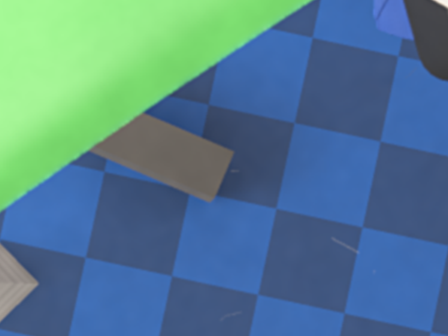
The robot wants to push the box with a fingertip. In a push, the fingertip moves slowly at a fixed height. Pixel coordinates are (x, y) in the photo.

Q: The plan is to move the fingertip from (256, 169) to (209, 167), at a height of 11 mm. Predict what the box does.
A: It slides along with almost no turn.
